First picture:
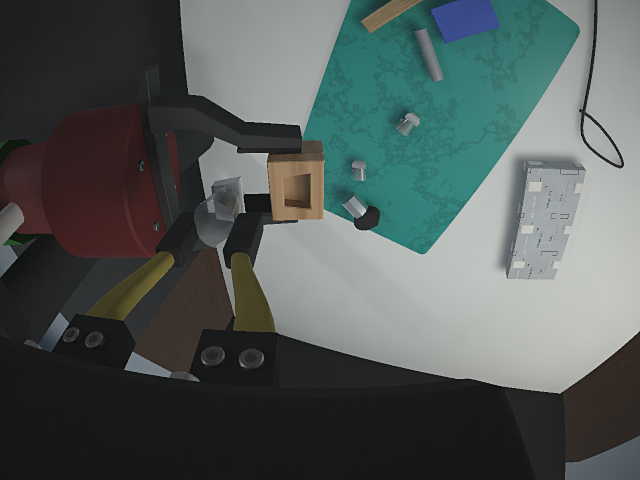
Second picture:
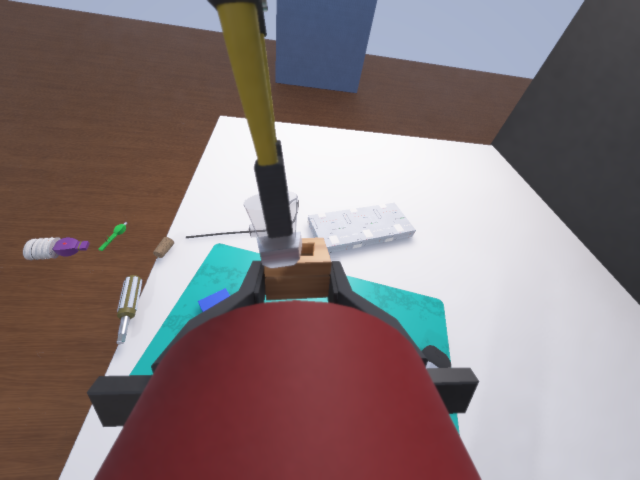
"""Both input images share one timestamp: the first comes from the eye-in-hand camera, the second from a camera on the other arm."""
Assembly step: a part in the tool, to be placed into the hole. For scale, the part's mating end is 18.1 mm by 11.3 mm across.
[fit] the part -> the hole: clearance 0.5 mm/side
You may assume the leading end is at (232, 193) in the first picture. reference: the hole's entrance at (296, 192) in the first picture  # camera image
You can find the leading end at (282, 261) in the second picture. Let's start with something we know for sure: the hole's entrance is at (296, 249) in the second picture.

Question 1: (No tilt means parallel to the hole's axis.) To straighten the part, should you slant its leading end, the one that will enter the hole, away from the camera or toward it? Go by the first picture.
toward
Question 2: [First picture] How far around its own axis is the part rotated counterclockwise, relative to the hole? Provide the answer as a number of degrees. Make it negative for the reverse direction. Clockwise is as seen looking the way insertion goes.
0.0
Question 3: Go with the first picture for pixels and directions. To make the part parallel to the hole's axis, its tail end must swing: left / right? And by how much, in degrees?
4.2° right
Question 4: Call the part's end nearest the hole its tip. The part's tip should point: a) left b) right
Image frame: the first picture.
a
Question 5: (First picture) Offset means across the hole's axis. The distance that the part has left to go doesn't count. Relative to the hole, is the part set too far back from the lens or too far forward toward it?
Too far forward toward the lens, 1 mm.
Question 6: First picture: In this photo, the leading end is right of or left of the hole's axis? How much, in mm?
28 mm left
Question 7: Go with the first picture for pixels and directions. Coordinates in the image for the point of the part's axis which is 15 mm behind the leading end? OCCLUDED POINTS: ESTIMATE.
(223, 209)
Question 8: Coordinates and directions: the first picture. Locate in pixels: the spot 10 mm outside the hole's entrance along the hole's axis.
(296, 205)
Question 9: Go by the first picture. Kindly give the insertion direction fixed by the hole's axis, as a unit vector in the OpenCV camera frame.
[-0.04, -0.65, 0.76]
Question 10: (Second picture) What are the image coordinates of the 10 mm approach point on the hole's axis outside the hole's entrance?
(297, 232)
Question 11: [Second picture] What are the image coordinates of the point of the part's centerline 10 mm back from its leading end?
(278, 240)
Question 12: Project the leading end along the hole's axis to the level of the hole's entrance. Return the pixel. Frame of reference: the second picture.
(282, 282)
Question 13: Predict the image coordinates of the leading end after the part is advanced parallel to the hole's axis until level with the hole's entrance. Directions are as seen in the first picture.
(236, 180)
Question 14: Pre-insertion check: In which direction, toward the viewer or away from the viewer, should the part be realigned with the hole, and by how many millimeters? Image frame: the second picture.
Away from the viewer, 27 mm
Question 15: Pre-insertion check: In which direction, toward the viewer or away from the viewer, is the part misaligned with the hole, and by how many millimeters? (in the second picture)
Toward the viewer, 27 mm
